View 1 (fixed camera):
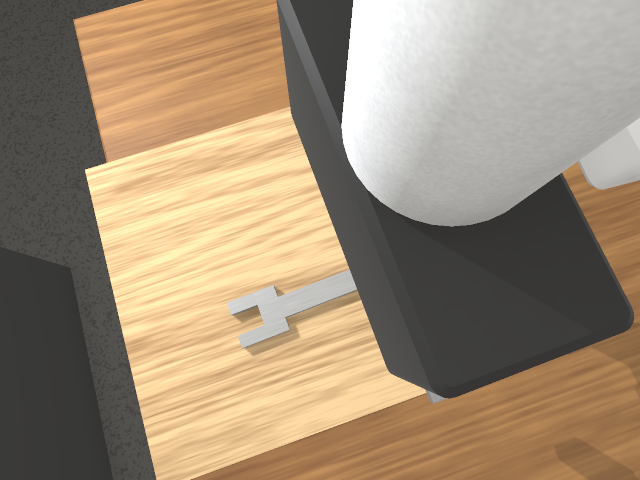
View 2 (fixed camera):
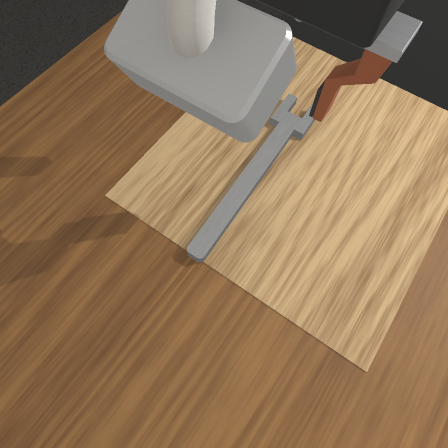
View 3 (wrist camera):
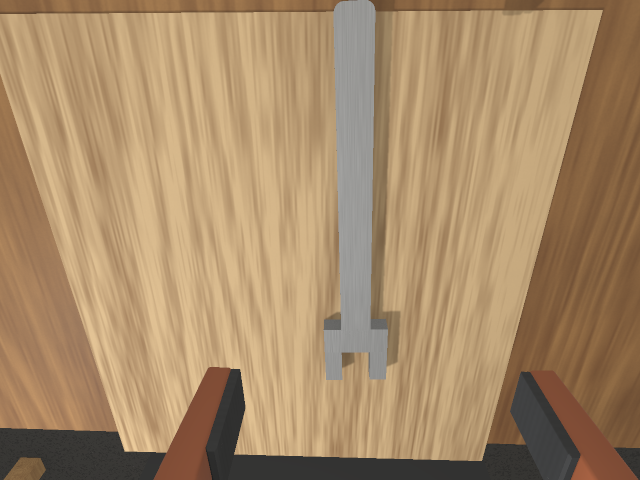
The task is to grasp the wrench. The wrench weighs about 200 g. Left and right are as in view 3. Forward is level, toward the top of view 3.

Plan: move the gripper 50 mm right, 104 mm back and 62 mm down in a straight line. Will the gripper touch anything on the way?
No.
